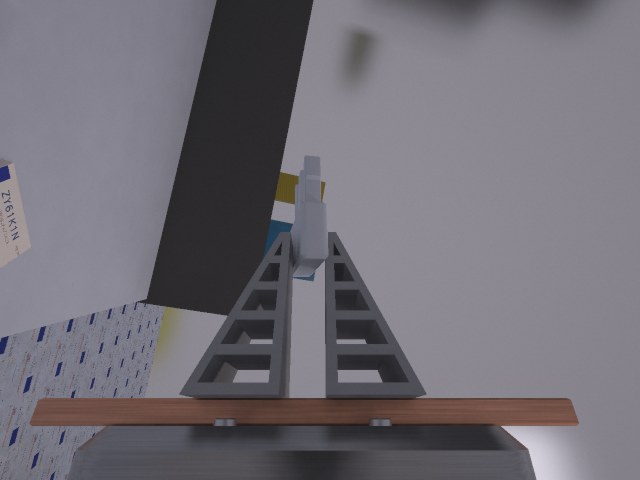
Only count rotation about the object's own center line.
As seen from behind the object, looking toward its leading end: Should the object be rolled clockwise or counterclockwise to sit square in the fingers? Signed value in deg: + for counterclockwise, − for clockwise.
12.2
